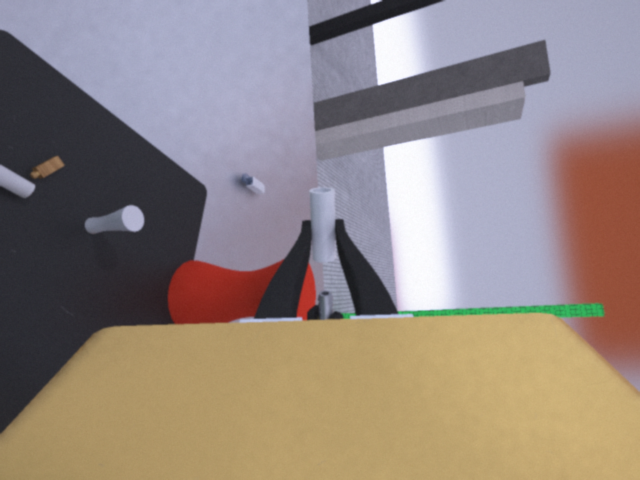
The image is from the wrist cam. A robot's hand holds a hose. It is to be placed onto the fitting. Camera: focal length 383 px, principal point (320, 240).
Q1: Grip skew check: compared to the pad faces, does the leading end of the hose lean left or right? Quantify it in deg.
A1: 0°
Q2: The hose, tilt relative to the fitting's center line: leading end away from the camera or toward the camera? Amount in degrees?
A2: 0°
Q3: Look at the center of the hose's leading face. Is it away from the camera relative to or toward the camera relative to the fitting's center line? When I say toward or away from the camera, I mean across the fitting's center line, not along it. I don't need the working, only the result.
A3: away
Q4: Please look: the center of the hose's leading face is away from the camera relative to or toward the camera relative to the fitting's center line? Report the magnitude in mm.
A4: away, 3.7 mm
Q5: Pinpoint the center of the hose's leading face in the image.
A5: (324, 258)
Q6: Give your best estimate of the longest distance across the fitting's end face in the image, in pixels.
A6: 12 px
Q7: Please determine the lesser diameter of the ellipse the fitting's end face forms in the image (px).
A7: 6 px
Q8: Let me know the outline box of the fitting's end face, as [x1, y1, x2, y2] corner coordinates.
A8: [319, 290, 331, 296]
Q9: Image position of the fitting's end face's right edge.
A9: (331, 293)
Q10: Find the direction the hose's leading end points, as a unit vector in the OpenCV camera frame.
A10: [0.03, 0.93, 0.36]
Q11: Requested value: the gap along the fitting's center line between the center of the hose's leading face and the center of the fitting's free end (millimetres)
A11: 18.8 mm
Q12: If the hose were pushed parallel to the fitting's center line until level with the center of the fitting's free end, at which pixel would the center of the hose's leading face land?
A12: (325, 289)
